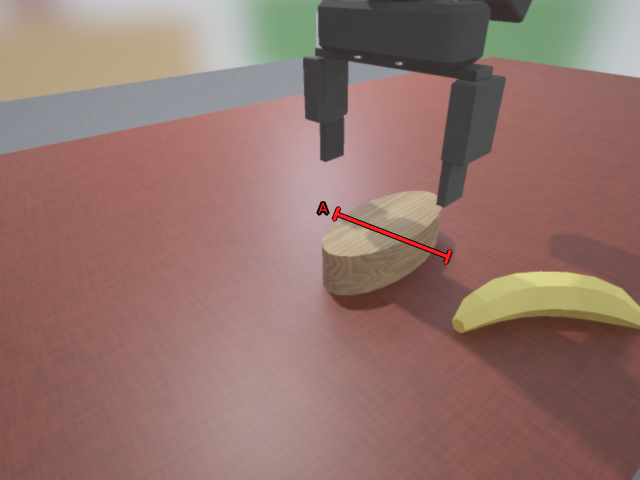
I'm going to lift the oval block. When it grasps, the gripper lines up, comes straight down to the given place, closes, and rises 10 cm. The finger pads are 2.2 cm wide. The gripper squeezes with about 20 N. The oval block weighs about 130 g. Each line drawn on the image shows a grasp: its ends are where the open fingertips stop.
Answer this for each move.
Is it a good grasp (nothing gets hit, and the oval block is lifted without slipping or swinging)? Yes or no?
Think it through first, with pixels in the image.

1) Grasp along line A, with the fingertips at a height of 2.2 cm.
Open fingertips: (336, 213) and (447, 256)
Way in: clear.
The fingers overlap it by 1.4 cm from their tips.
Width at the pads: 6.0 cm
Once gripped, the pads press on it head-on.
Weight: about 130 g
Center of mass: (384, 238), 0.2 cm horizontally from the middle of where it's gripped
The pads can hold that.
Answer: Yes
